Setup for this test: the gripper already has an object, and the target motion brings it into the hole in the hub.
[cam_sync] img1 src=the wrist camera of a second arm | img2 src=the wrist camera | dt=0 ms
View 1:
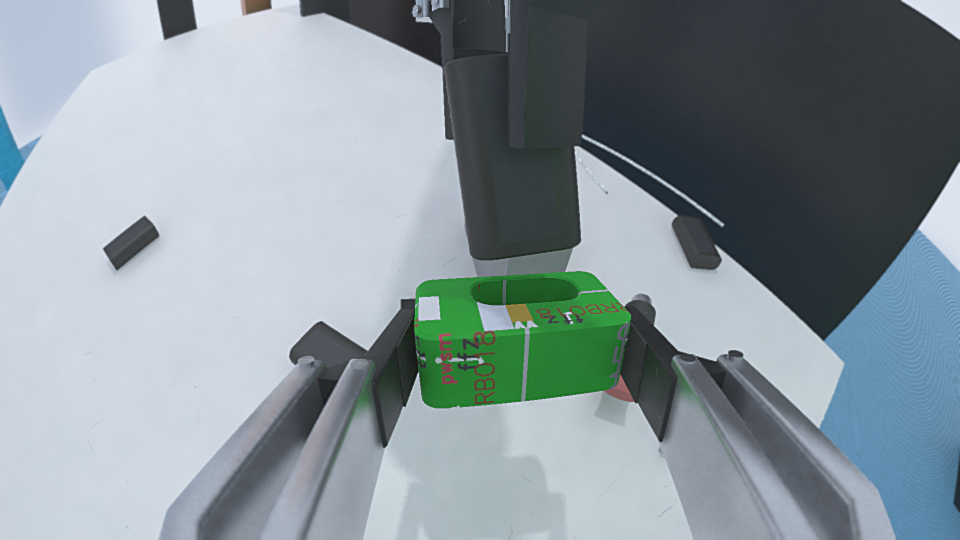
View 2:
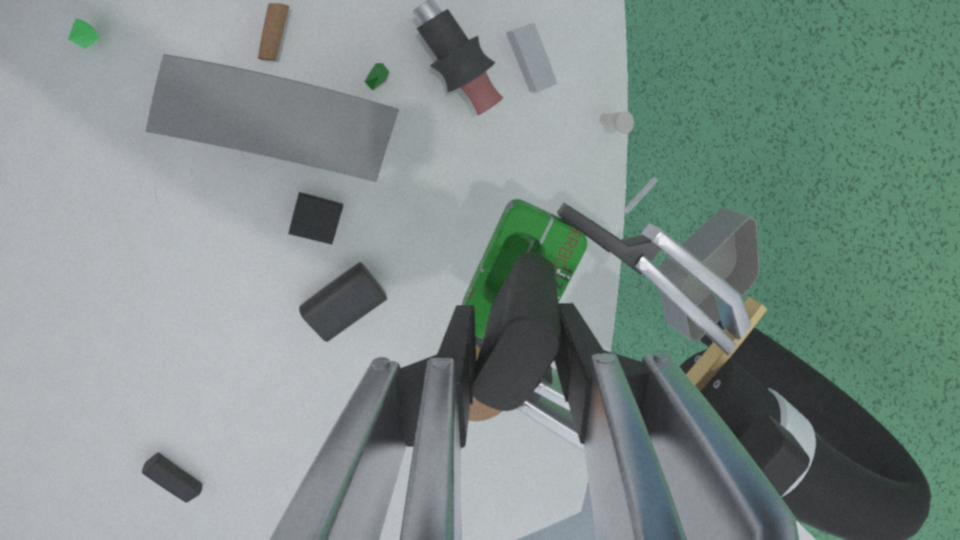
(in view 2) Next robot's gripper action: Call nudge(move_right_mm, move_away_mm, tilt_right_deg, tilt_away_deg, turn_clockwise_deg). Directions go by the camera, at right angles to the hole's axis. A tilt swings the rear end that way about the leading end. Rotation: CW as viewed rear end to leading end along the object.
nudge(-2.6, -3.9, 7, -3, -2)
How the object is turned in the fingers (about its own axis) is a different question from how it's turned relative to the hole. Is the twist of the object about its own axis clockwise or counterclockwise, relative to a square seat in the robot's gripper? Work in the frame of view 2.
Clockwise
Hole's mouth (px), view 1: [525, 289]
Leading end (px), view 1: [525, 247]
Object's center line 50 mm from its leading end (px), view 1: [507, 88]
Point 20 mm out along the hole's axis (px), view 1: [527, 233]
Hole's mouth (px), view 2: [513, 272]
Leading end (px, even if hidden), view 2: [522, 290]
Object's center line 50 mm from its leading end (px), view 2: [515, 352]
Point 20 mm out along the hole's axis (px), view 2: [515, 285]
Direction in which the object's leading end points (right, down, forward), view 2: [0.14, -0.35, 0.93]
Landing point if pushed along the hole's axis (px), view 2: [520, 278]
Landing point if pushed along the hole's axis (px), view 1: [523, 295]
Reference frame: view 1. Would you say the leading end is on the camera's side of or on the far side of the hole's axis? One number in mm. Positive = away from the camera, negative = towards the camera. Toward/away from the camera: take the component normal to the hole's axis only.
-4.6
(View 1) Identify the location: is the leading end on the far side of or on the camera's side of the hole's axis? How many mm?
Camera's side, 4.6 mm
